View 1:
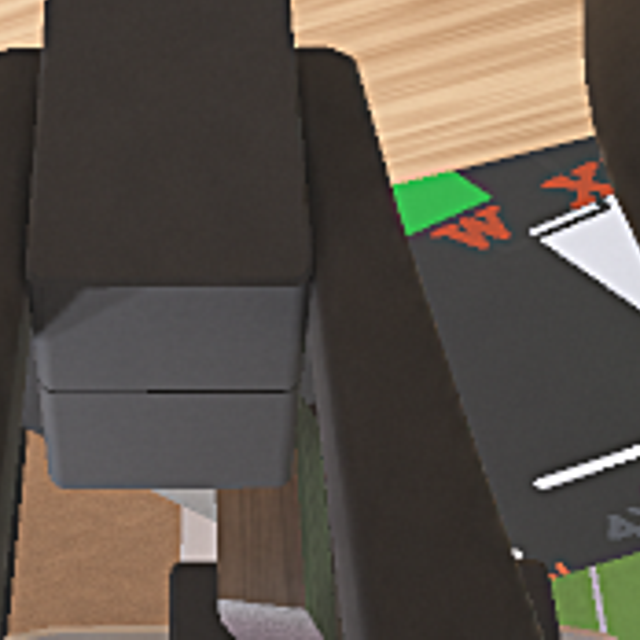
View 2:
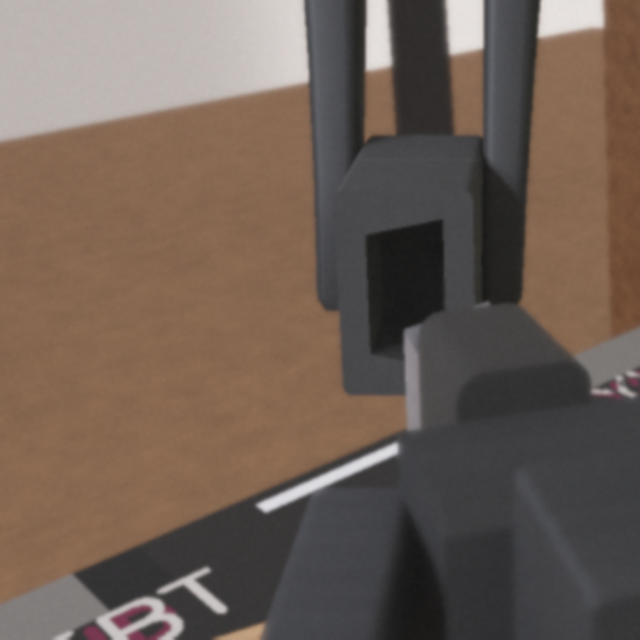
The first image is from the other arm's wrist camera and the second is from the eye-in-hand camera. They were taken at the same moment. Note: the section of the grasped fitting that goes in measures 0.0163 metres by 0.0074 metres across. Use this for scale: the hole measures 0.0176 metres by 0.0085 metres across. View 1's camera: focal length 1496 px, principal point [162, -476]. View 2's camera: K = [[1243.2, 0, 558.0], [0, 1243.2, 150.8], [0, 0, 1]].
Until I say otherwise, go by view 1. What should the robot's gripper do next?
Swing the grasped fitting's back end 19 deg left, pivoting on its tip. Move the grasped fitting 7 mm left and 2 mm farther from the camera. Then push it straight in.
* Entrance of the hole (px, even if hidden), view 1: [169, 289]
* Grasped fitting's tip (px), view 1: [257, 504]
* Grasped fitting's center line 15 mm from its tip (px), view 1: [310, 580]
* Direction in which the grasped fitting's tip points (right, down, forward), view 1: [-0.32, -0.77, -0.55]
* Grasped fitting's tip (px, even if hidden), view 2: [444, 387]
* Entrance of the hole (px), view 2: [406, 295]
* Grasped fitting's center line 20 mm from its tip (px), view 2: [508, 500]
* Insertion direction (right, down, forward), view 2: [0.00, -0.26, 0.96]
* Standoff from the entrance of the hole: 27 mm
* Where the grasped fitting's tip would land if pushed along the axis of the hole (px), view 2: [466, 275]
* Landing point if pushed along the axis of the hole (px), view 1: [270, 325]
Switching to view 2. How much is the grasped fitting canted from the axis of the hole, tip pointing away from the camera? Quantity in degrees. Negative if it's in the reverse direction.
+5
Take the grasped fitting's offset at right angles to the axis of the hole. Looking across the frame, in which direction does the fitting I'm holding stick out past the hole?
To the right.
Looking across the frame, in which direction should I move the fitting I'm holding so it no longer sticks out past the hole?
To the left.
